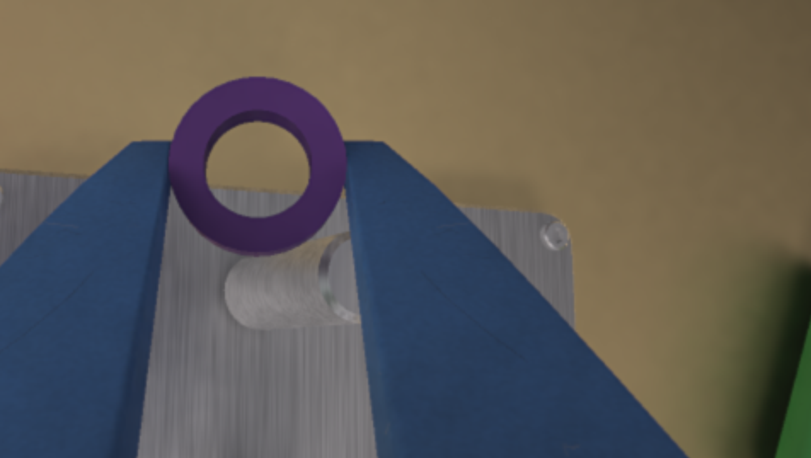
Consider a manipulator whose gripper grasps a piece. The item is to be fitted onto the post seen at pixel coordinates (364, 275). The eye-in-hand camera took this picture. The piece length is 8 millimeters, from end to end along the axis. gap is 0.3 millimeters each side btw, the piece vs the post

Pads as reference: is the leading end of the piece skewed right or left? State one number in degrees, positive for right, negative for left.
0

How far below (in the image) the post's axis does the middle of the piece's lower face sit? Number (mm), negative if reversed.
-17.8

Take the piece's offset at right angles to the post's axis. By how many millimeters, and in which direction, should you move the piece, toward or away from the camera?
13.7 mm away from the camera

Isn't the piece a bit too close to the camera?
Yes

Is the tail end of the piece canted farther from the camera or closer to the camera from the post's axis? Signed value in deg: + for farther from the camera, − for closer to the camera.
-20

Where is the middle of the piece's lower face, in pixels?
[257, 172]

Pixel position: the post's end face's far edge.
[397, 265]

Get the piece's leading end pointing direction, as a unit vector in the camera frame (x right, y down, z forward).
[0.00, 0.18, 0.98]

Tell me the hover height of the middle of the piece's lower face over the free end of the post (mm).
5.3 mm
